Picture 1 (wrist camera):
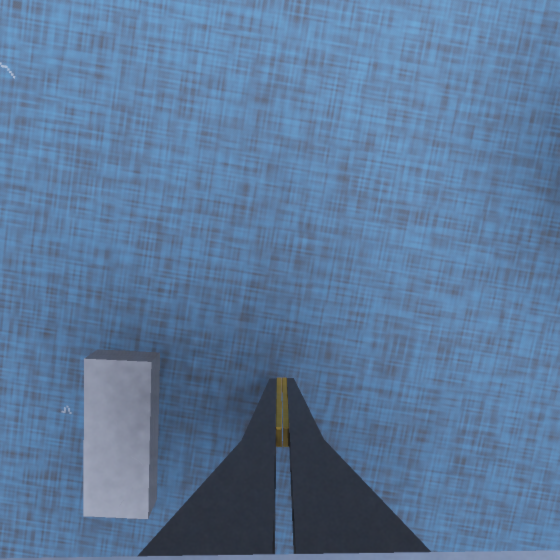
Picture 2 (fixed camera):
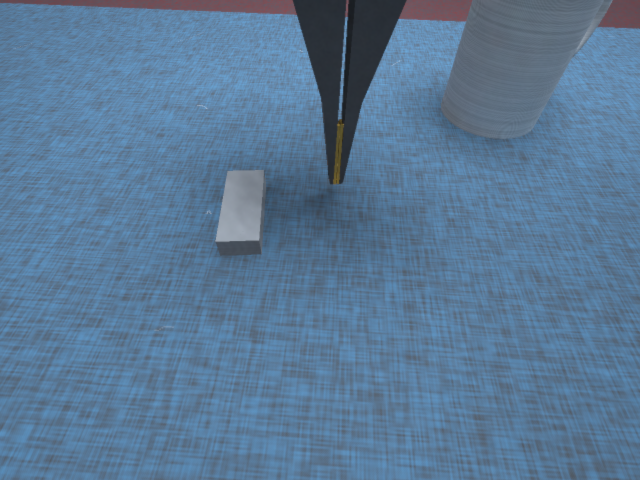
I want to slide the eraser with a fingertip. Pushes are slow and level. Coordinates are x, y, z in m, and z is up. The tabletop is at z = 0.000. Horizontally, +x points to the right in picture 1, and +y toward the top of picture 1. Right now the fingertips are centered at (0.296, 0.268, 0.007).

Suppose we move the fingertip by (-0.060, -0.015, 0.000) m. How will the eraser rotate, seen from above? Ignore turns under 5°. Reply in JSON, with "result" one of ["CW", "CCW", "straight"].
{"result": "CCW"}

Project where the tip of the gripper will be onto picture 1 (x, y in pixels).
(99, 427)

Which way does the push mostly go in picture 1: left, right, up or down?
left

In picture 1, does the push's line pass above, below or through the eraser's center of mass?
Above it
